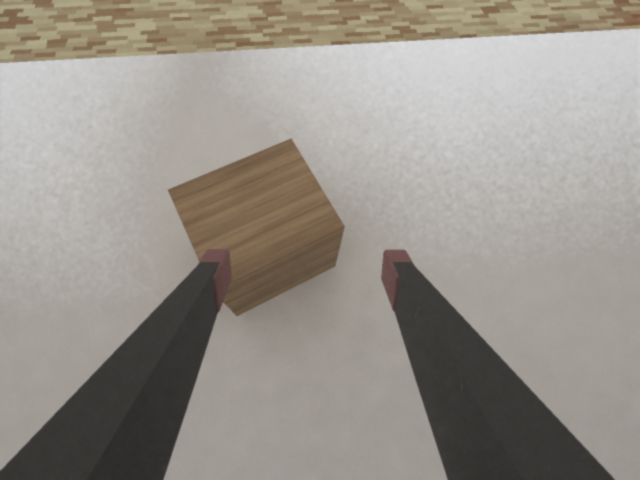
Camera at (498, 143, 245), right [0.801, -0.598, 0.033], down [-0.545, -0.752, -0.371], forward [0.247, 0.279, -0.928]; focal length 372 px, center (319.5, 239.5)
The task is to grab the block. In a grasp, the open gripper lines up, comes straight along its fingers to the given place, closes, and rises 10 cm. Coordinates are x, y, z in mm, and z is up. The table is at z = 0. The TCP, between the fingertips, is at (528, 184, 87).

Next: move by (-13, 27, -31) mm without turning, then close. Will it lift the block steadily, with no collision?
No
